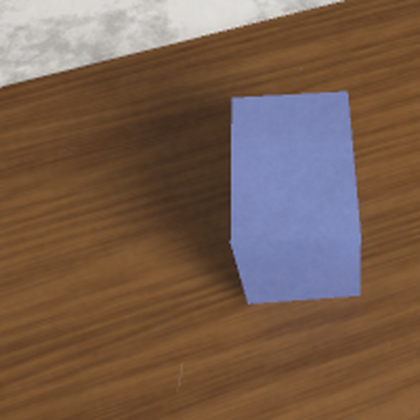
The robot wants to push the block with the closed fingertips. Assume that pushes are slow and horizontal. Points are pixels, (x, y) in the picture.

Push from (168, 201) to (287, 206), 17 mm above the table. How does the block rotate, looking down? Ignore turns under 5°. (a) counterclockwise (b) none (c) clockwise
b
